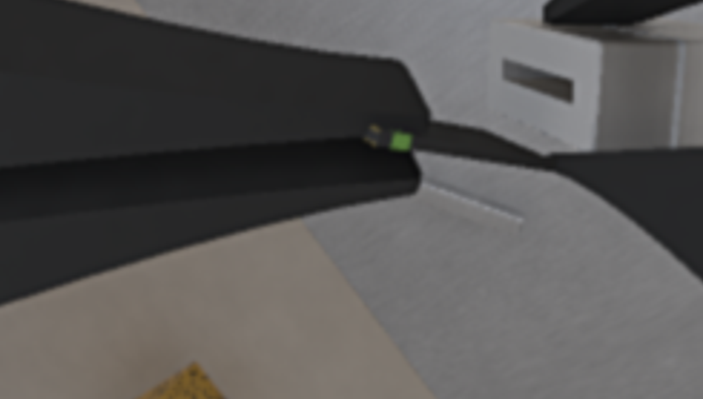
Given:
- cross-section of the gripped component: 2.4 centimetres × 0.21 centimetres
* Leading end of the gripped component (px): (517, 149)
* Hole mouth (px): (535, 79)
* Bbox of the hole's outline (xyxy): [501, 57, 574, 105]
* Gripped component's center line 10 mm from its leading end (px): (468, 141)
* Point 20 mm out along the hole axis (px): (422, 83)
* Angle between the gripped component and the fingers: 16°
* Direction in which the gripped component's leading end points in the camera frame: [0.86, 0.14, 0.49]
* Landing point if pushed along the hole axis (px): (525, 148)
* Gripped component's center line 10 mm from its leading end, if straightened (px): (463, 153)
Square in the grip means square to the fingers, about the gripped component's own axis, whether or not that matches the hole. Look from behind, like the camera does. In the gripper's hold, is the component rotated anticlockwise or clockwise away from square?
It's rotated anticlockwise by 20 degrees.
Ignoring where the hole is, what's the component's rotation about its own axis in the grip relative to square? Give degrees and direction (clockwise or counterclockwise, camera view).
20° counterclockwise
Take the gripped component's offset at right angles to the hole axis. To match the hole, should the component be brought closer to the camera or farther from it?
Closer
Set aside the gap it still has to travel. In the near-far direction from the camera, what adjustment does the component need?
Move it nearer the camera.
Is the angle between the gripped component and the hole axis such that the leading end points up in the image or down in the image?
Down
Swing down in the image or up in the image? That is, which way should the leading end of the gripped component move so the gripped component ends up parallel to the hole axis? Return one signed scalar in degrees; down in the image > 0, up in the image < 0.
-12
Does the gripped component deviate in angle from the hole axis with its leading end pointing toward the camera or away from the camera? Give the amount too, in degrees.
8° away
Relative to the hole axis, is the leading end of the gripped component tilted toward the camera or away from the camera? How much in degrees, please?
8° away
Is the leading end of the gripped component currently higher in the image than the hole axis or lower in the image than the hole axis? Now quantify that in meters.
0.012 m lower
